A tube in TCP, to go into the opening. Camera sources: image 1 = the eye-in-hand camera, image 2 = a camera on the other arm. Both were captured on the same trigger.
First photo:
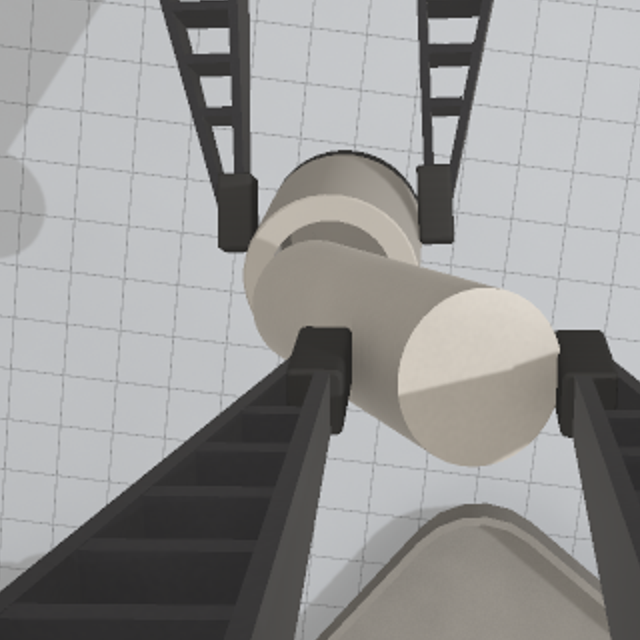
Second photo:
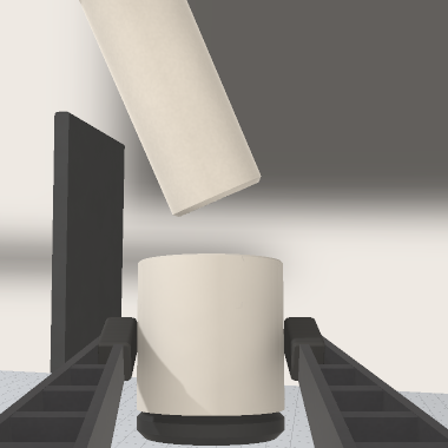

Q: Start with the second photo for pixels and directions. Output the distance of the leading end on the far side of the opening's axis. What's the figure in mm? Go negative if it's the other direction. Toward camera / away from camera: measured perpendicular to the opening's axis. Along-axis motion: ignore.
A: -1
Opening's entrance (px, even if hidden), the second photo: [210, 262]
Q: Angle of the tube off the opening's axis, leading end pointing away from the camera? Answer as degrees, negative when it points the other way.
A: 11
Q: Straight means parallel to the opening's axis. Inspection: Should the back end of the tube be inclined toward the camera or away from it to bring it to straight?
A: The back end should be inclined 11° away from the camera.
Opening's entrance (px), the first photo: [331, 280]
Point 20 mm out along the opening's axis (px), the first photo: [320, 317]
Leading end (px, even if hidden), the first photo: [312, 302]
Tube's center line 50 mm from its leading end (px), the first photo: [416, 348]
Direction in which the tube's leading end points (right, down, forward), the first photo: [-0.41, -0.08, 0.91]
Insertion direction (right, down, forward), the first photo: [-0.02, -0.29, 0.96]
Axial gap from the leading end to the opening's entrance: 15 mm
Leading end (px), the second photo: [218, 199]
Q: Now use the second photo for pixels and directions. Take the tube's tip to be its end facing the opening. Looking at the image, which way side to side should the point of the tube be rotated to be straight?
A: Left
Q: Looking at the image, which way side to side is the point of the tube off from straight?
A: Right
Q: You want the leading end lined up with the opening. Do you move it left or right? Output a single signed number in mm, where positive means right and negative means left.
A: -2
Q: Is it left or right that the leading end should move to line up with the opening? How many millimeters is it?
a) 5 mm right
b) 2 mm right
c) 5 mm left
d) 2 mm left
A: d
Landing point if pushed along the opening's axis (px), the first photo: [320, 275]
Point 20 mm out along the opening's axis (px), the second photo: [210, 178]
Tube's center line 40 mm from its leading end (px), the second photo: [148, 37]
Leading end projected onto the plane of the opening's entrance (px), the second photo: [218, 262]
